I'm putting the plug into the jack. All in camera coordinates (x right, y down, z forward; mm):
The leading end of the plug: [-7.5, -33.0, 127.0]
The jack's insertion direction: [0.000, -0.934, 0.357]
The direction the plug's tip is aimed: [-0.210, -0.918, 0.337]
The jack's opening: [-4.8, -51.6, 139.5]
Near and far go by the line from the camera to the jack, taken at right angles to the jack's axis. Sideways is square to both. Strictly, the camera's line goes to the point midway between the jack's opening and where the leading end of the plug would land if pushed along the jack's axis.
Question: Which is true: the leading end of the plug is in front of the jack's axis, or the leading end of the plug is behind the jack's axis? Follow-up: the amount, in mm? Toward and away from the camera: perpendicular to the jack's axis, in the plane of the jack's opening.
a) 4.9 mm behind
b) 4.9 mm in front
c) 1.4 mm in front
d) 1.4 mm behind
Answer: b
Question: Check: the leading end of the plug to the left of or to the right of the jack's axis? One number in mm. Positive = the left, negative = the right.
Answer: 3.0
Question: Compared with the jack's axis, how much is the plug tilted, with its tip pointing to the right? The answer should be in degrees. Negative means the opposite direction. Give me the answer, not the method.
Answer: -12
